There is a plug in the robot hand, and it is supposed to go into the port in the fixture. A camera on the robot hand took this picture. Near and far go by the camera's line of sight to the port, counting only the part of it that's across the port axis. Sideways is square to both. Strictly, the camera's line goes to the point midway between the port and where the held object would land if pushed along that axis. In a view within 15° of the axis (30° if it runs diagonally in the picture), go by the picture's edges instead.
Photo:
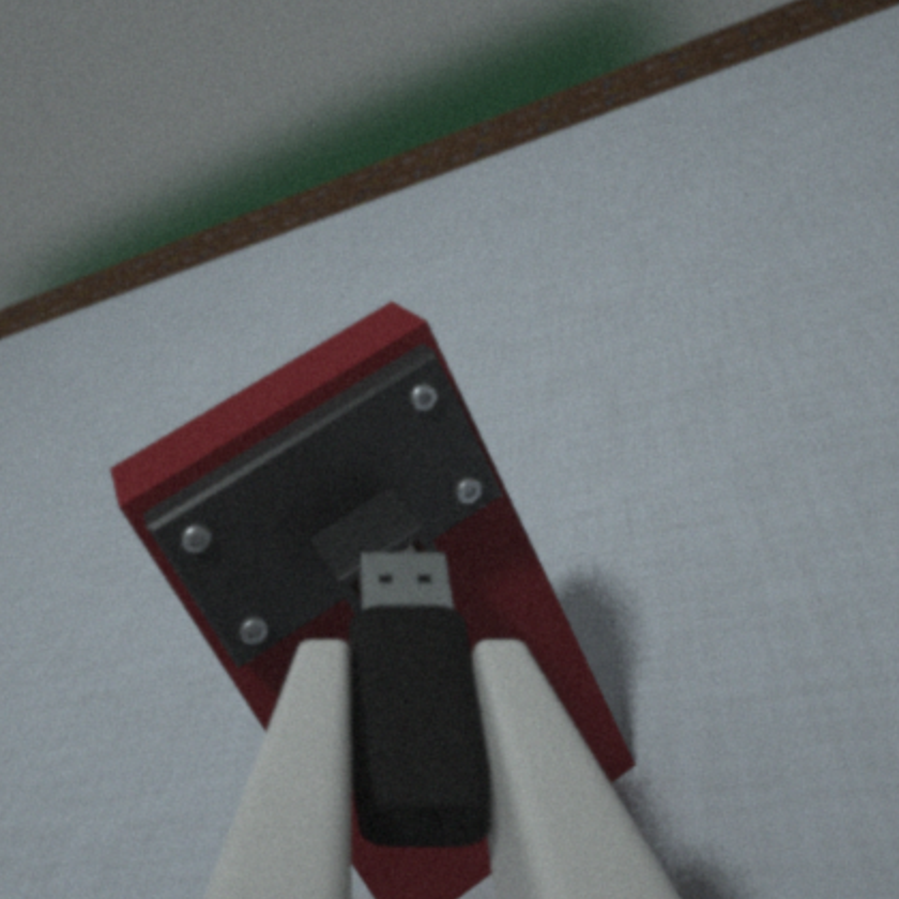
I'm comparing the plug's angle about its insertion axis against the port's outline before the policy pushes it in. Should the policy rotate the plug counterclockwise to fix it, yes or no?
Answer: Yes.
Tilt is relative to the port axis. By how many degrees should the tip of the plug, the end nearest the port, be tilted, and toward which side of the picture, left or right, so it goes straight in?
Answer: 22° to the left
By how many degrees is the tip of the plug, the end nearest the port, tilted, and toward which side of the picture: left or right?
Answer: 22° to the right
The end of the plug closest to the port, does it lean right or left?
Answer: It leans right.
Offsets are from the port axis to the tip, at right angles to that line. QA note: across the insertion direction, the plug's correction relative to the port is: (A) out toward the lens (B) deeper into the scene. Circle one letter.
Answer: B
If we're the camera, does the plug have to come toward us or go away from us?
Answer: away from us
